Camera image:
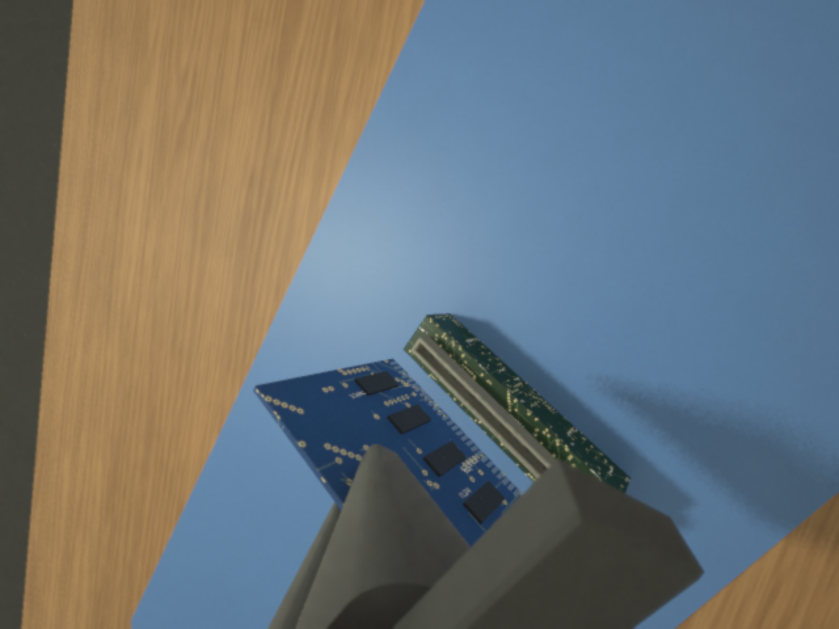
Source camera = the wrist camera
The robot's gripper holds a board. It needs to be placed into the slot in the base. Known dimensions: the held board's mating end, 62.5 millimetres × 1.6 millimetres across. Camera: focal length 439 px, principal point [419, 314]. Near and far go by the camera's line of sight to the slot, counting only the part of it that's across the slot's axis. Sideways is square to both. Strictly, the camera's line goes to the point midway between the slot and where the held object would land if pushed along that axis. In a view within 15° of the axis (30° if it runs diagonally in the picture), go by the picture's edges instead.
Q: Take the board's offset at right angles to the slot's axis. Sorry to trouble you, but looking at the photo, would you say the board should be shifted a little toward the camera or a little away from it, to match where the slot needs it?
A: away

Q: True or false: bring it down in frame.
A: False

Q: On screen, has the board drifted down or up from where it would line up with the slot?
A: Down
